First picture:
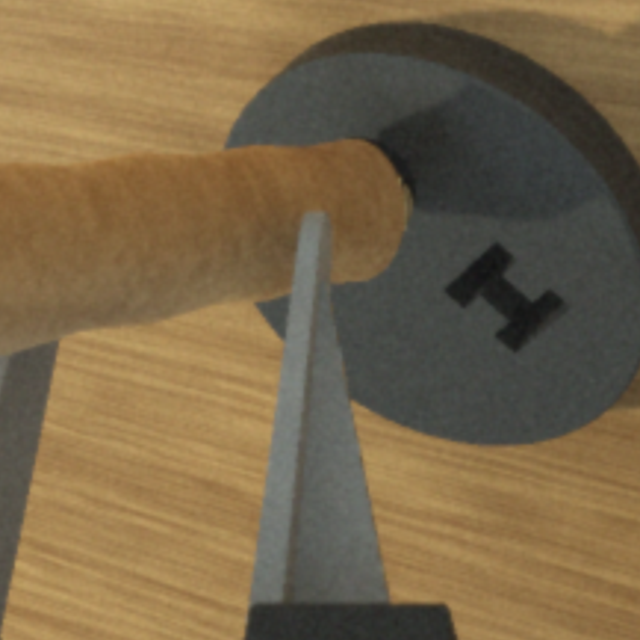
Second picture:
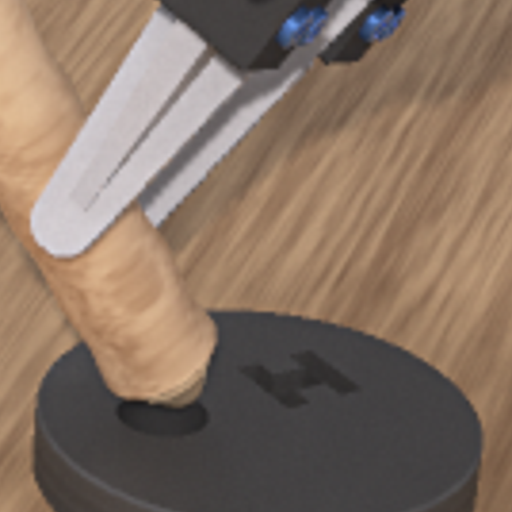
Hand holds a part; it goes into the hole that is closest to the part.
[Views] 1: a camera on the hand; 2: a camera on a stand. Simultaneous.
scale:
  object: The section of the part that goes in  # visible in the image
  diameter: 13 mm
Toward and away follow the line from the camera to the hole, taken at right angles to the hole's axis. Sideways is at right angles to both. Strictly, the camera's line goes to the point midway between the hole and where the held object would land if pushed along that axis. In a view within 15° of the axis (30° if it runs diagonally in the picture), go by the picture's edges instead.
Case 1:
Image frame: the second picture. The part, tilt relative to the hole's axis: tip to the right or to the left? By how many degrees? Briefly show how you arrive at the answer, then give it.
Tip at [183, 392]
50 mm back along its center line: [34, 143]
If it were straight, that would be at [211, 81]
The difference has a component of 170.7 px to the left
At about 7.08 px/mm, that's 170.7 / 7.08 = 24.1 mm
Its tail end leans asin(24.1 / 50) = 29° that way, so its tip points to the right
Answer: 29° right
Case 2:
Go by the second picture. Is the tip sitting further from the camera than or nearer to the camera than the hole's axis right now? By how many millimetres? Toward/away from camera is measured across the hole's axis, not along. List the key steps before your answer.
The second picture: tip at [183, 392], hole at [162, 413]
The first picture: tip at [395, 203], hole at [371, 180]
Let g be the gap along the axis, d the offset away from the second picture's camera, and s the offset to the right in the second picture
s ≈ 2.7 mm
In the second picture it looks 3.4 mm out along the axis: 0.87 g + 0.48 d = 3.4
In the first picture it looks 0.4 mm out along the axis: 0.7 g - 0.55 d + 0.45 s = 0.4
Solving: g = 1.8 mm, d = 3.8 mm
Answer: 3.8 mm further
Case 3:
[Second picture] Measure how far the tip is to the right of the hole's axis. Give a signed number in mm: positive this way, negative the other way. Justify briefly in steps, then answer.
Tip at [183, 392], hole at [162, 413]
Gap along the axis ≈ 1.8 mm
Pushed straight in, it lands at [182, 403]
Its miss has a component of 18.5 px to the right
Scale that way ≈ 6.78 px/mm
Offset = 18.5 / 6.78 = 2.7 mm
Answer: +2.7
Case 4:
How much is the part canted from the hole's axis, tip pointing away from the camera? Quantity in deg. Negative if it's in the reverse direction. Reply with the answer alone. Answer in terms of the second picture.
+13
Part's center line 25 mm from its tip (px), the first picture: [249, 223]
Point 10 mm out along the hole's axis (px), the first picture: [336, 223]
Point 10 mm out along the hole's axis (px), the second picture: [168, 353]
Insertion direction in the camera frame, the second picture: [-0.06, 0.88, 0.47]
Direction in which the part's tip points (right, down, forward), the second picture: [0.44, 0.70, 0.56]
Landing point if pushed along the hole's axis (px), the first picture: [401, 195]
